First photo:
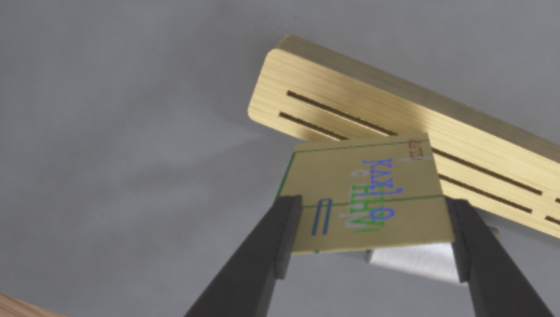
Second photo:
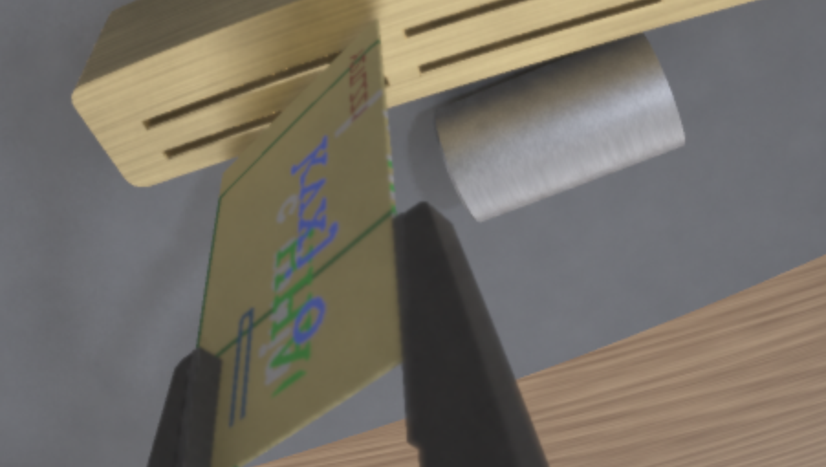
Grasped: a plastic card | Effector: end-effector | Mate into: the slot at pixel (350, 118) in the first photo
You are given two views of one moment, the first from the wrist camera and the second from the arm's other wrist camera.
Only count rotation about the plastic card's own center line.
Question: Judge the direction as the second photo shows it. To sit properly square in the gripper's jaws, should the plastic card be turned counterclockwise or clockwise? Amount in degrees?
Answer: 6° clockwise
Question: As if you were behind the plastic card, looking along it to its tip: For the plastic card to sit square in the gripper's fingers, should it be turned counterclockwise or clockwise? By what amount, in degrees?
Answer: 6° clockwise
